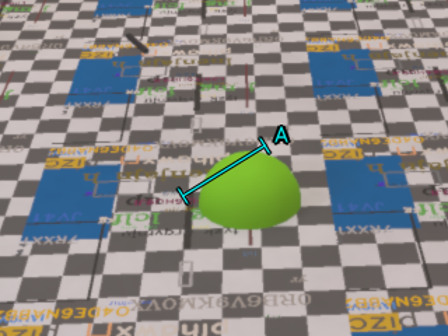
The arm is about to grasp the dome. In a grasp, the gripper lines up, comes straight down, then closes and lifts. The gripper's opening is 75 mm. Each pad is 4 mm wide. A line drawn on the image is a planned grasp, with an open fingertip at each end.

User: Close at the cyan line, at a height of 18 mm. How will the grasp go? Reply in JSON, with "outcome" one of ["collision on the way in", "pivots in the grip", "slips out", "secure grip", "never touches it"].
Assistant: {"outcome": "slips out"}
